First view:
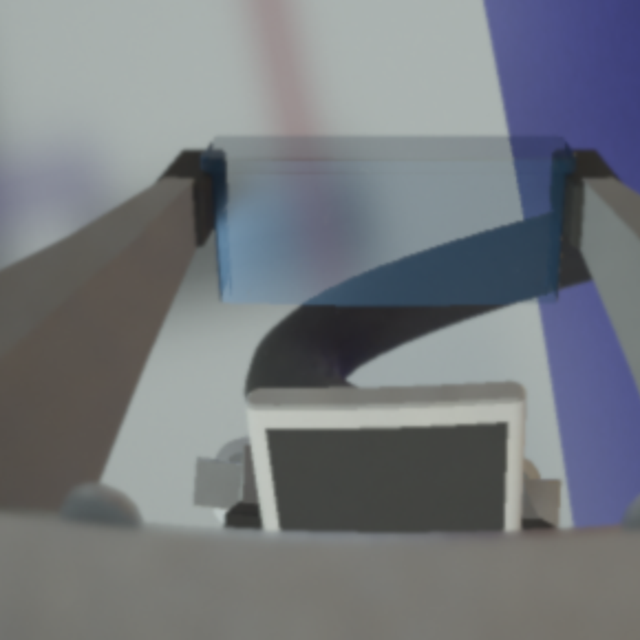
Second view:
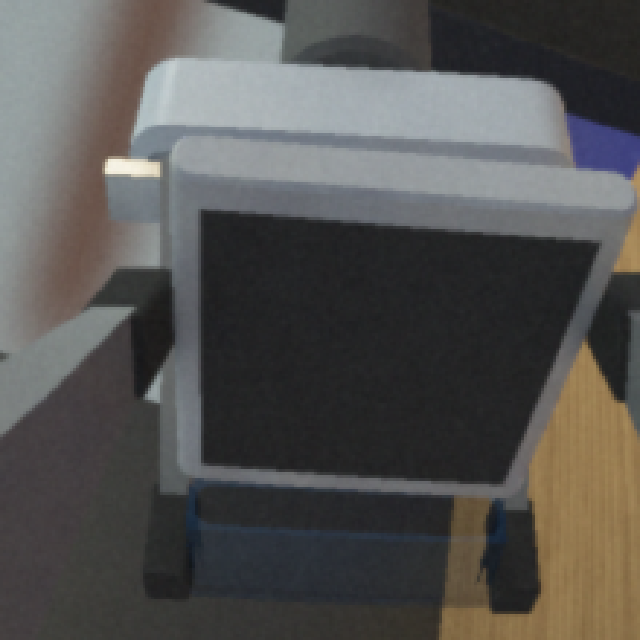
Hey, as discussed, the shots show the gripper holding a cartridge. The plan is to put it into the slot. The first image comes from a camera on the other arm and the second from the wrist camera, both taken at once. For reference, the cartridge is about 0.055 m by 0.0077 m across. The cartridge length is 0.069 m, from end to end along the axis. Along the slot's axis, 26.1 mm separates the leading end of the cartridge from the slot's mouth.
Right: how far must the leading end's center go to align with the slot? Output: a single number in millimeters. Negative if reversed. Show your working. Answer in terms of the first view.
Leading end at (385, 395), slot at (388, 291)
Gap along the axis ≈ 26.1 mm
Pushed straight in, it lands at (384, 274)
Its miss has a component of 3.9 px left
Scale that way ≈ 5.6 px/mm
Offset = 3.9 / 5.6 = 0.7 mm
Answer: 0.7

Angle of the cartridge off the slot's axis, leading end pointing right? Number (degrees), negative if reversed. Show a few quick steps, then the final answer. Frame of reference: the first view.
Leading end at (385, 395)
30 mm back along its center line: (391, 509)
If it were straight, that would be at (385, 511)
The difference has a component of 5.5 px right
At about 4.76 px/mm, that's 5.5 / 4.76 = 1.2 mm
Its rear end leans asin(1.2 / 30) = 2° that way, so its leading end points left
Answer: -2

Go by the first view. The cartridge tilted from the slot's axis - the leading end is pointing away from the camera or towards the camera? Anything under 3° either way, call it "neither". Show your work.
Leading end at (385, 395)
30 mm back along its center line: (391, 509)
If it were straight, that would be at (385, 511)
The difference has a component of 1.9 px away from the camera
At about 2.95 px/mm, that's 1.9 / 2.95 = 0.6 mm
Its rear end leans asin(0.6 / 30) = 1° that way, so its leading end points towards the camera
Answer: neither

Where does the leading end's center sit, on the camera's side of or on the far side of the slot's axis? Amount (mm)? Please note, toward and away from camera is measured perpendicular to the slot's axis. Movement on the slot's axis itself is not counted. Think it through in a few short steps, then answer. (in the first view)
The first view: leading end at (385, 395), slot at (388, 291)
The second view: leading end at (351, 471), slot at (347, 511)
Let g be the gap along the axis, d the offset away from the first view's camera, and s the offset to the right in the first view
s ≈ -0.7 mm
In the first view it looks 20.5 mm out along the axis: 0.9 g - 0.44 d = 20.5
In the second view it looks 6.6 mm out along the axis: 0.49 g - 0.87 d + 0.06 s = 6.6
Solving: g = 26.3 mm, d = 7.2 mm
Answer: Far side, 7.2 mm

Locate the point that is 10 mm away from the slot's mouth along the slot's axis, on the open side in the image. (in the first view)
(388, 341)

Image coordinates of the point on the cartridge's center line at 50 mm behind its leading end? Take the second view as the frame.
(389, 275)

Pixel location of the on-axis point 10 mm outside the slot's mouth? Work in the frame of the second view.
(350, 484)

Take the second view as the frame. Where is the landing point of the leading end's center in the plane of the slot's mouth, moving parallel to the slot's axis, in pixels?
(342, 545)
